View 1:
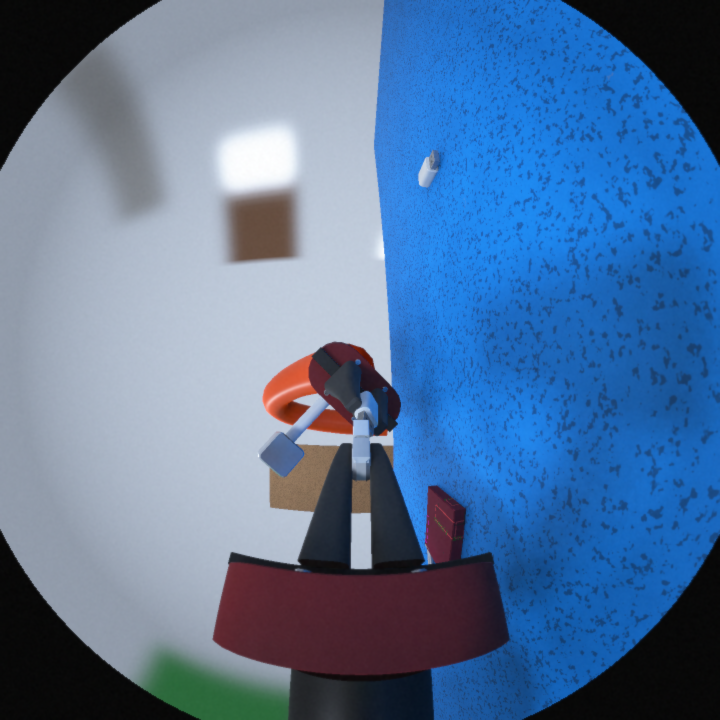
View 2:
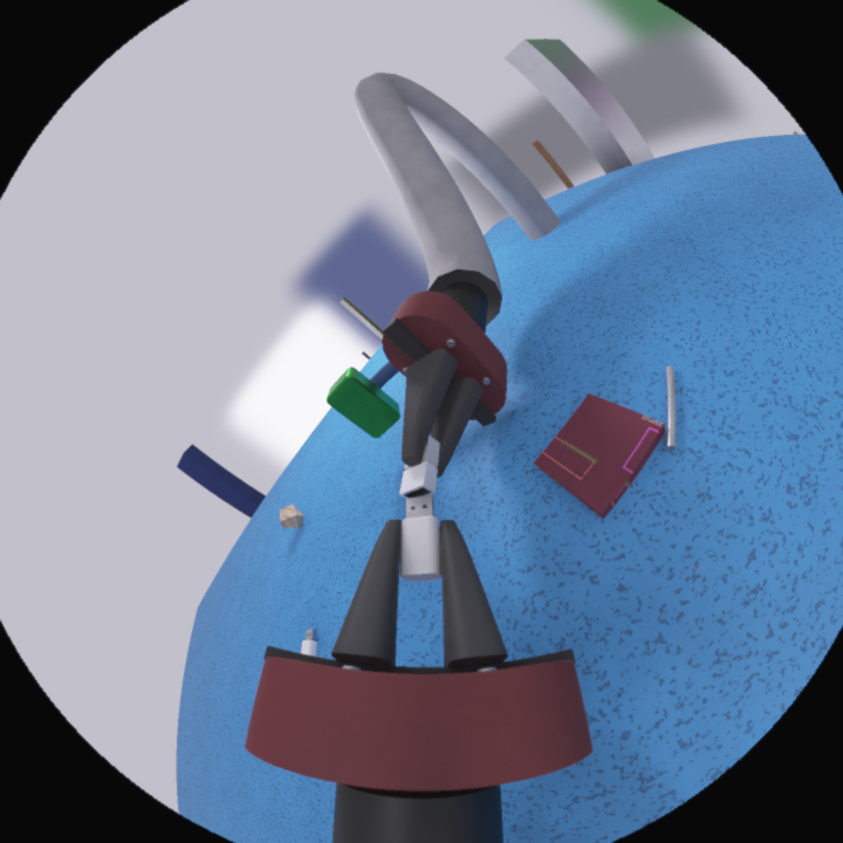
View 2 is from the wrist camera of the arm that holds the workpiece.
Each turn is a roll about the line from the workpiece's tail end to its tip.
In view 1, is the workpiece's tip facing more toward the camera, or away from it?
toward
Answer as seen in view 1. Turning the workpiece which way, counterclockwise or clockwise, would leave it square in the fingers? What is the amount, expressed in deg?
counterclockwise, 14 degrees
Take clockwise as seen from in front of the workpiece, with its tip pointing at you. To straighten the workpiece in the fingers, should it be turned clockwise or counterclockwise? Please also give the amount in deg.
counterclockwise, 14 degrees
